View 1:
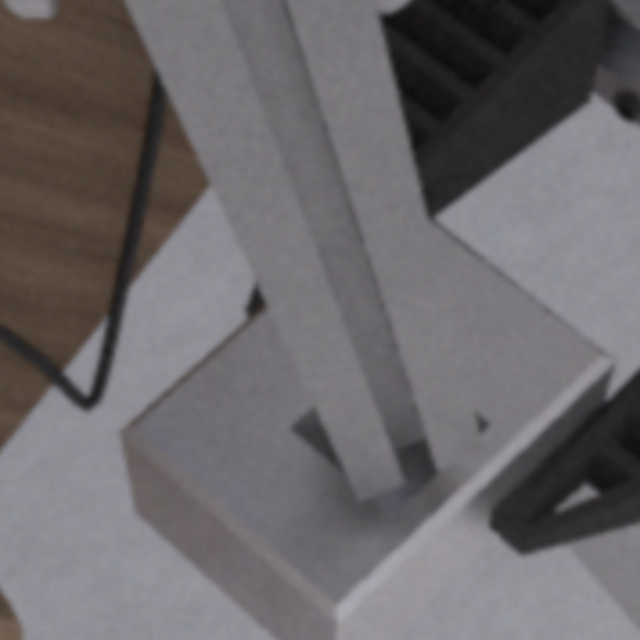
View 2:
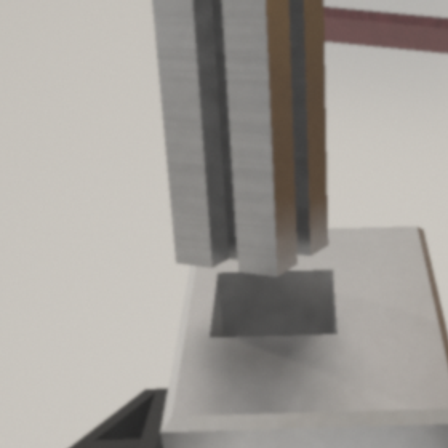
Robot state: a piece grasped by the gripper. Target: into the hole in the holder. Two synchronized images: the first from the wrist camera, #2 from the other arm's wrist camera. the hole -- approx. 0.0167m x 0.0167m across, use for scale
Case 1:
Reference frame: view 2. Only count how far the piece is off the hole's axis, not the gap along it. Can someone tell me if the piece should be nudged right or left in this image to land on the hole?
It should be nudged right.
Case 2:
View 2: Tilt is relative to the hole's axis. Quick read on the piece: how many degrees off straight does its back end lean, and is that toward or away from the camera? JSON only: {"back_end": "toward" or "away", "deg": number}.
{"back_end": "away", "deg": 13}
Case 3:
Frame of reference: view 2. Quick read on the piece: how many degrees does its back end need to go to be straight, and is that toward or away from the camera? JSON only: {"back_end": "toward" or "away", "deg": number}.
{"back_end": "toward", "deg": 13}
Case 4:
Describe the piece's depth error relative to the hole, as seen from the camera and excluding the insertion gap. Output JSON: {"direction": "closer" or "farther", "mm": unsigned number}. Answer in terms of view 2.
{"direction": "farther", "mm": 1.6}
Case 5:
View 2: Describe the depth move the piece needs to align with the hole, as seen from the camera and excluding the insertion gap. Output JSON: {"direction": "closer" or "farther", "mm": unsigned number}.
{"direction": "closer", "mm": 1.6}
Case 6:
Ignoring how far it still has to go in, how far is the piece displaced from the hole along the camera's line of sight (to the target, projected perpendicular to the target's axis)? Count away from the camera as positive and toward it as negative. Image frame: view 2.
+1.6 mm
